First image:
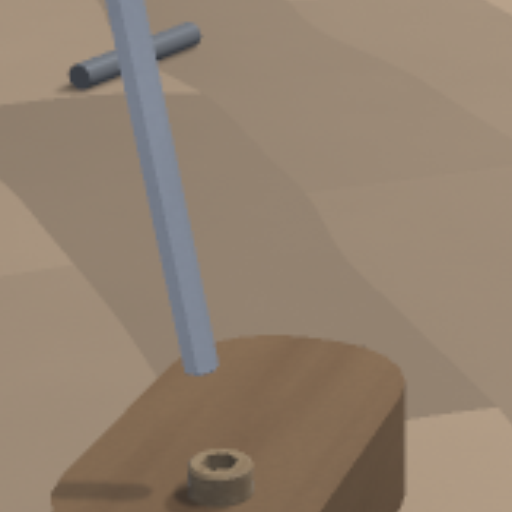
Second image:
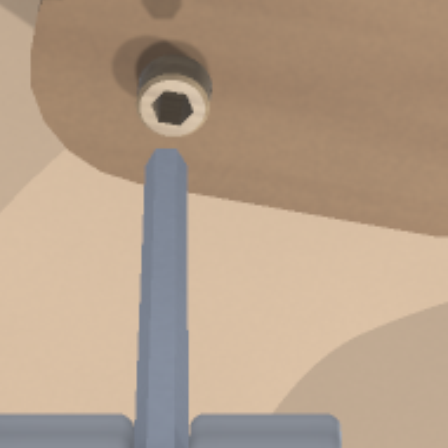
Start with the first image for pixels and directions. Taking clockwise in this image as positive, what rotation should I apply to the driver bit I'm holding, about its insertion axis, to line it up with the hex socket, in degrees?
+11.2°
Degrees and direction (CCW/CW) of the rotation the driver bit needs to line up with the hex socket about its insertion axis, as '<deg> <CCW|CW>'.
11.2 CW
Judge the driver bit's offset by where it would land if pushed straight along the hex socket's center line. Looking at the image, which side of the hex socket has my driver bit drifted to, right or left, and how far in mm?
Left, 1.2 mm
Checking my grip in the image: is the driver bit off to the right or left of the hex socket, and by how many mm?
Left, 1.2 mm
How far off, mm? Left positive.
1.2 mm
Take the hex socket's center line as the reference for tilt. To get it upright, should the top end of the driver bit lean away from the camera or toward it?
toward
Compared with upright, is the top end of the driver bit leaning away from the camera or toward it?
away
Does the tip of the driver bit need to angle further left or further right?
Further left
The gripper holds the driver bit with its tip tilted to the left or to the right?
The tip is tilted to the right.
